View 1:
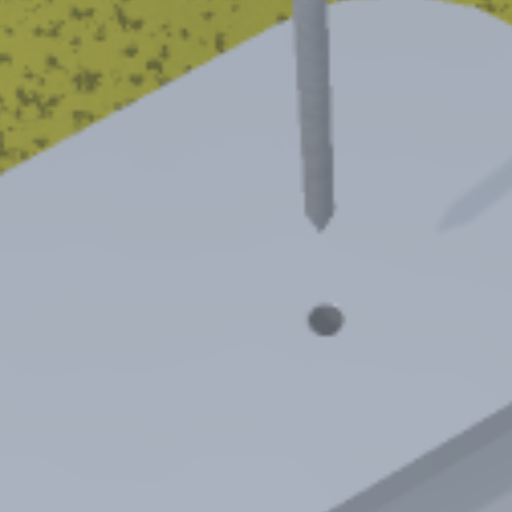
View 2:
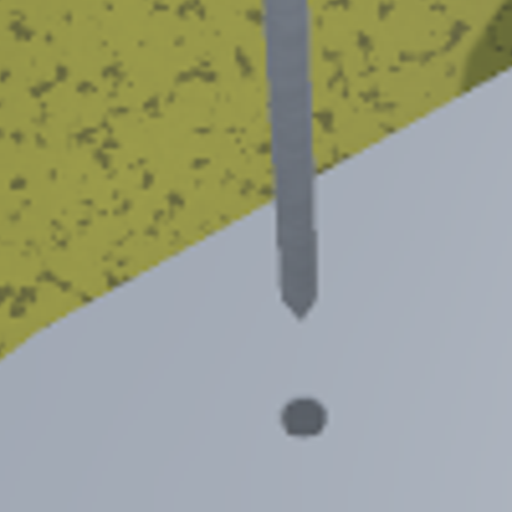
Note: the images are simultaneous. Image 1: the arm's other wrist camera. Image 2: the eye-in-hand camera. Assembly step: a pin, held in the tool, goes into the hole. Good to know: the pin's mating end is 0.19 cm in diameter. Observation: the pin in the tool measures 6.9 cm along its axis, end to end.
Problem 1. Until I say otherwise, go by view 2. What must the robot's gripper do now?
It's lined up and straight, so push it straight in.
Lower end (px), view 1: (320, 230)
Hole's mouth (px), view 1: (326, 318)
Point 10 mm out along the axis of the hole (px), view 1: (322, 250)
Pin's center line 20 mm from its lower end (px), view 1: (312, 60)
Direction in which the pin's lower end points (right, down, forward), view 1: [-0.01, 0.32, 0.95]
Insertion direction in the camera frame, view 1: [-0.01, 0.32, 0.95]
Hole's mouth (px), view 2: (303, 416)
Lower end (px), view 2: (300, 318)
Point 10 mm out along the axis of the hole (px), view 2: (299, 335)
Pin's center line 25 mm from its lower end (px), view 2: (288, 55)
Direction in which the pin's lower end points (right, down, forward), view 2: [-0.01, 0.32, 0.95]
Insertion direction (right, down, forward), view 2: [-0.01, 0.32, 0.95]
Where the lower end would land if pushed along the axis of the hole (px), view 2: (305, 419)
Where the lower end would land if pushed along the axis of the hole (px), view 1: (324, 316)
